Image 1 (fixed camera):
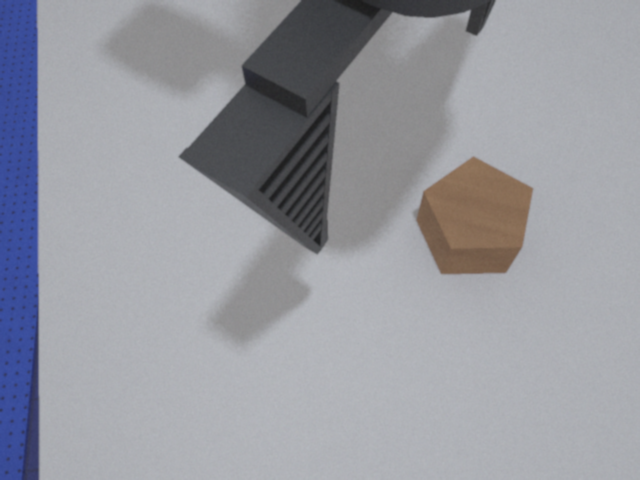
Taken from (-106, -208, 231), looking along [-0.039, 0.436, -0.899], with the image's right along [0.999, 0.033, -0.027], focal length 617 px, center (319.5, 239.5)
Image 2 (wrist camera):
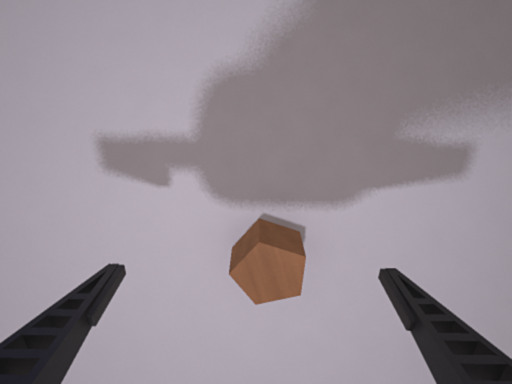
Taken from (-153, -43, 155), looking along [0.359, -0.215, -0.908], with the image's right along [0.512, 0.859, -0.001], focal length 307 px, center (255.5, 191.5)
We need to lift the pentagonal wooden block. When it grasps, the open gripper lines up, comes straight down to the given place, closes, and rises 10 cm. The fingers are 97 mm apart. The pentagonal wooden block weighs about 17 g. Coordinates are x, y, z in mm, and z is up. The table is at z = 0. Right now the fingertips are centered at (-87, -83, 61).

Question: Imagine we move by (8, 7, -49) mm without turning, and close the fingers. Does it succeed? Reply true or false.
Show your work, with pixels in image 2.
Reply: Open fingertips: (181, 214) and (363, 217)
Their height above the table: 11 mm
Way in: clear.
Between the pads: nothing. They close 6 mm to the side of it.
Answer: false

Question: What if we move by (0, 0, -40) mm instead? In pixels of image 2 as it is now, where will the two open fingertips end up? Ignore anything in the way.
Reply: (156, 217) and (349, 220)

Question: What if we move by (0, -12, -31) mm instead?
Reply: (131, 237) and (332, 240)

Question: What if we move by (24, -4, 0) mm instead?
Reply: (156, 312) and (390, 315)

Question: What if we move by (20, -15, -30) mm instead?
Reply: (153, 270) and (344, 272)

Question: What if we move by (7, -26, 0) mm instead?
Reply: (88, 307) and (324, 311)
